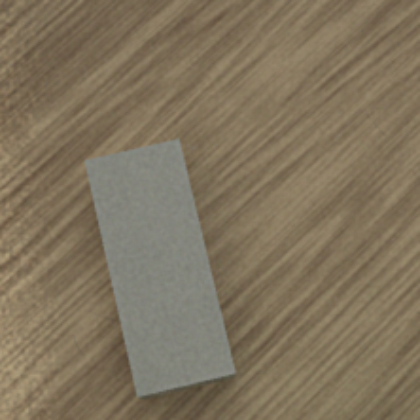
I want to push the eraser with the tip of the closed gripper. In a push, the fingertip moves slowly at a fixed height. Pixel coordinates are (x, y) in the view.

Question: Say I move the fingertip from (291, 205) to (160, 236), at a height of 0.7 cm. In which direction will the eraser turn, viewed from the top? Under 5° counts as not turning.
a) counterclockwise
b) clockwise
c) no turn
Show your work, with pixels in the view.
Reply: In the view, it goes mostly left.
The center of mass is at (161, 270).
The push's line passes above the center of mass.
Pushing left, above the center of mass, turns it counterclockwise.
Answer: a
